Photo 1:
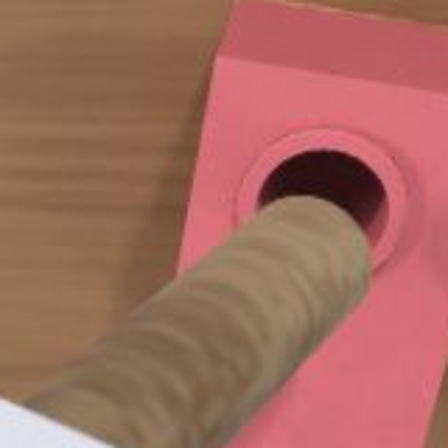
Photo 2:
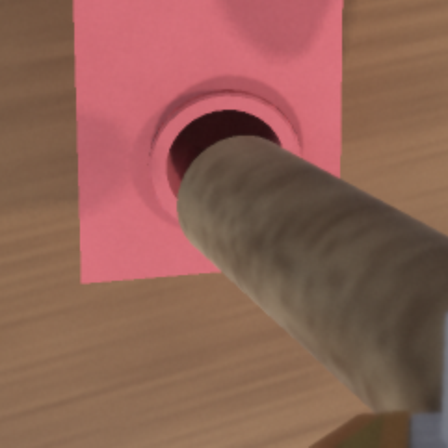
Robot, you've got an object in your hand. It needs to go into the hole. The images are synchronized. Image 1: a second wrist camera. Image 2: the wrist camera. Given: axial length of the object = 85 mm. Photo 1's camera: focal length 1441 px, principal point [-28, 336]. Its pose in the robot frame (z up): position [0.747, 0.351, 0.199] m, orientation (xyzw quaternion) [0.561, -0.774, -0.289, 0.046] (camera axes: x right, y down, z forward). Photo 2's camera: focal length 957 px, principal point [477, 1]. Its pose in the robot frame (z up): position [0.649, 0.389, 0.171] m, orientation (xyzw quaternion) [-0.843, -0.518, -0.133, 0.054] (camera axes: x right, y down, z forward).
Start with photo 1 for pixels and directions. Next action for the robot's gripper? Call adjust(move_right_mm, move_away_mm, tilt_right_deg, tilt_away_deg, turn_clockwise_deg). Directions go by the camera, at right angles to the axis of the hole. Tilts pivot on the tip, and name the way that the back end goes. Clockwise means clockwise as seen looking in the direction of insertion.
adjust(1.1, -0.6, 18, -1, 0)
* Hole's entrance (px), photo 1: [321, 211]
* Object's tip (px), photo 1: [306, 260]
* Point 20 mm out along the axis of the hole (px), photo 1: [315, 273]
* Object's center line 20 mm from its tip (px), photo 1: [234, 326]
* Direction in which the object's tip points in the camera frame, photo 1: [0.54, -0.37, 0.76]
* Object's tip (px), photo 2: [239, 196]
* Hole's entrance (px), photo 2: [226, 165]
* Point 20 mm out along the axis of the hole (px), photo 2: [231, 218]
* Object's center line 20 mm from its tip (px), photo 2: [308, 245]
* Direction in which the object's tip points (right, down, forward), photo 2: [-0.57, -0.09, 0.82]
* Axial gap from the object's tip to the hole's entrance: 0.0148 m
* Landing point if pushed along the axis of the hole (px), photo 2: [234, 159]
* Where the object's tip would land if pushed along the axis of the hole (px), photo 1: [311, 215]

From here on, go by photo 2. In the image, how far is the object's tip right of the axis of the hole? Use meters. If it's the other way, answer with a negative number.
0.0011

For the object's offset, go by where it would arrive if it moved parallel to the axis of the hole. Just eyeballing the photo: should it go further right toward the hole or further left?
It should go further left.
